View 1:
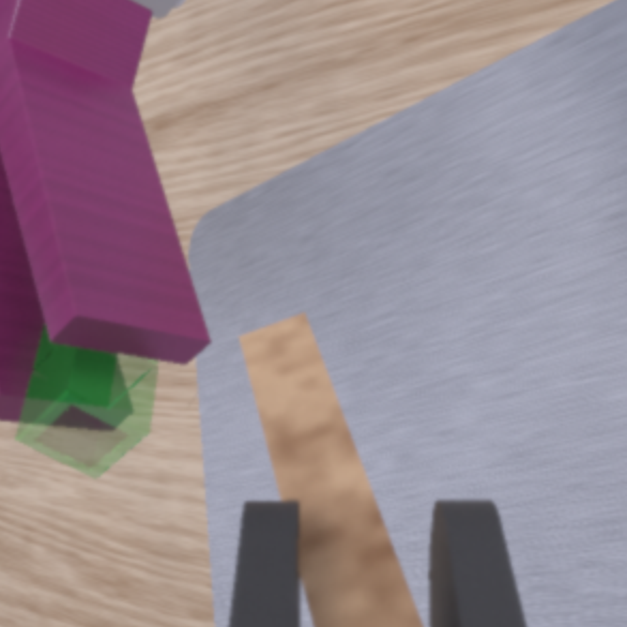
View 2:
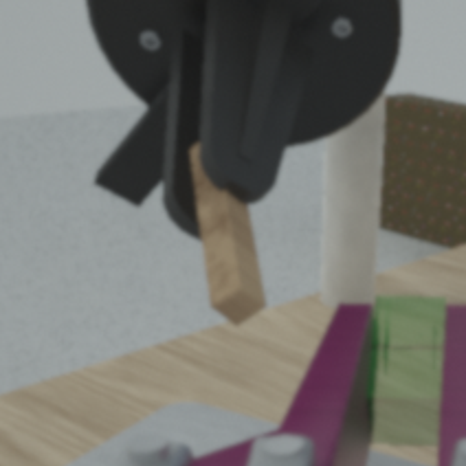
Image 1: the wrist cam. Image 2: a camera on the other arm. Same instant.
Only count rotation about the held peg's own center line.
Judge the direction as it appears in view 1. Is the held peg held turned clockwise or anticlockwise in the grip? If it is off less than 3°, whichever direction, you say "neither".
Anticlockwise

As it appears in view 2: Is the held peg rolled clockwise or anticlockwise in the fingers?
Clockwise

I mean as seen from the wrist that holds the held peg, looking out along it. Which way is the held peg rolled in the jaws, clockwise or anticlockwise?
Anticlockwise

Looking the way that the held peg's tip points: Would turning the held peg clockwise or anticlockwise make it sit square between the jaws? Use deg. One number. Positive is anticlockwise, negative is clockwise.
-16.5
